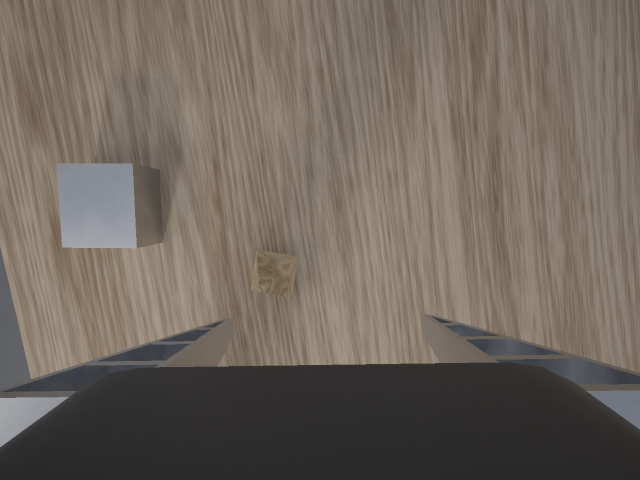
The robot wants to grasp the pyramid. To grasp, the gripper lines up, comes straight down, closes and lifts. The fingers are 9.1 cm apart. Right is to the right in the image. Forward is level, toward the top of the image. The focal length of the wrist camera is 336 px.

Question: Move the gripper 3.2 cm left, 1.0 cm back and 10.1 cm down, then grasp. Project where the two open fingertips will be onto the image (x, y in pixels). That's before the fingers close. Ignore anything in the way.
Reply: (230, 294) and (345, 291)

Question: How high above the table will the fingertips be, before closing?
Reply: 2.3 cm

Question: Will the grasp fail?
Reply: No
